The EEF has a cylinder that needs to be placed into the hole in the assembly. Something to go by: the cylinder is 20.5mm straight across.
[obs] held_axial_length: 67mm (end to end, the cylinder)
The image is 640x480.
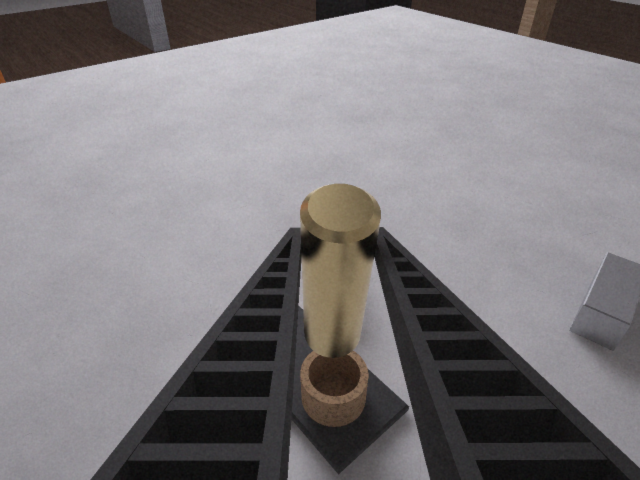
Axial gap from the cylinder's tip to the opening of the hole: 25.6 mm
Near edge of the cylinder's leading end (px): [331, 354]
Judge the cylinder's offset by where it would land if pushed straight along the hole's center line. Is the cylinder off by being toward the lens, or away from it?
Toward the lens, 0.9 mm.
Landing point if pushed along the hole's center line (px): [331, 374]
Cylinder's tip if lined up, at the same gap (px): [335, 331]
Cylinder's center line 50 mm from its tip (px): [338, 249]
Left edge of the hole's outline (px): [308, 371]
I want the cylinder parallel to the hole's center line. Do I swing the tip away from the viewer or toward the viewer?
Toward
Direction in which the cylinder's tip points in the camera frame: [0.00, 0.64, 0.77]
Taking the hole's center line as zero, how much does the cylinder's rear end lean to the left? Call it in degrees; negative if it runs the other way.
-1
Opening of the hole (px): [334, 372]
